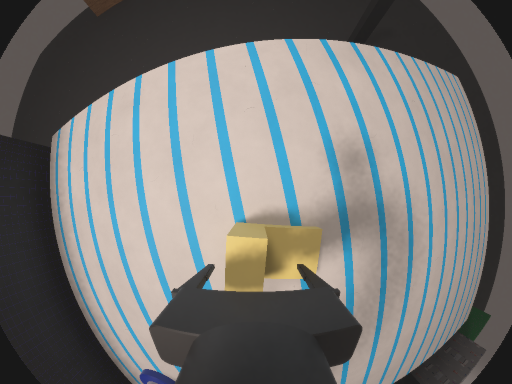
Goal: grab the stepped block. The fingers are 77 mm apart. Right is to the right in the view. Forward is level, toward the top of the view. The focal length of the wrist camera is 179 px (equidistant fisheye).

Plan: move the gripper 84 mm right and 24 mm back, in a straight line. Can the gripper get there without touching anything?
No

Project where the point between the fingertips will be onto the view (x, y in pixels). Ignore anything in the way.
[337, 282]

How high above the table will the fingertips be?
36 mm

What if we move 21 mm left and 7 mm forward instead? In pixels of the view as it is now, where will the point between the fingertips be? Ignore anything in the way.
[233, 260]

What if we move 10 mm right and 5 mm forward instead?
[266, 262]

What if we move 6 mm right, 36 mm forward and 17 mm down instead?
[261, 226]

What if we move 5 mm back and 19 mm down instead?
[255, 264]
